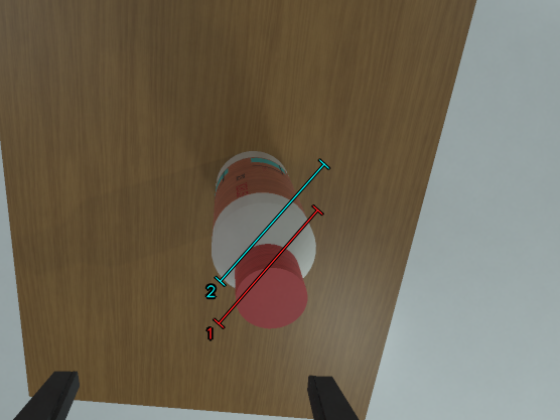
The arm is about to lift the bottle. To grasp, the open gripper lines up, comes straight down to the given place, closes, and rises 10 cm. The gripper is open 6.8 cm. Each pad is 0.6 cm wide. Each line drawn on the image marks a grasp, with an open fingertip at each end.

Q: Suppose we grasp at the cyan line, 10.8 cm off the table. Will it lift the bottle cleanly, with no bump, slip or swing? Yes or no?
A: No
